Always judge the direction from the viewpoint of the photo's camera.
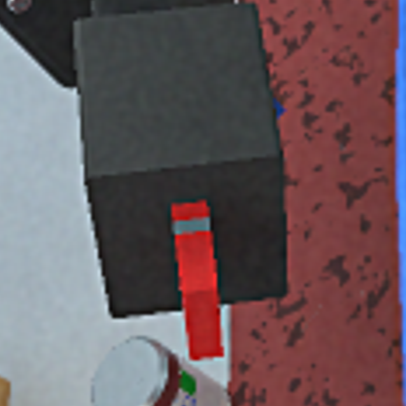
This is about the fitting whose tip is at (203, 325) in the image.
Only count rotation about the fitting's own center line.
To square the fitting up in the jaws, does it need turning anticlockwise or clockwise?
anticlockwise
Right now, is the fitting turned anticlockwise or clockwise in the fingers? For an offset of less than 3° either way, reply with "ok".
clockwise
